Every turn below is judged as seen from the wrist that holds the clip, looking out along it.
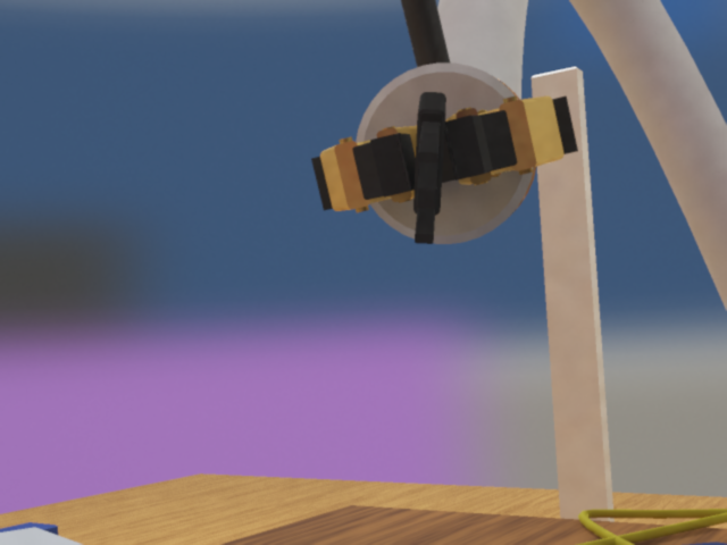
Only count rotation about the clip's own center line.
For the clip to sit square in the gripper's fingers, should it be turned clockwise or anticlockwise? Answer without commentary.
clockwise
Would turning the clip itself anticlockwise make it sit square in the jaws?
no
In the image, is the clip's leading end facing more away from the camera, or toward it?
toward
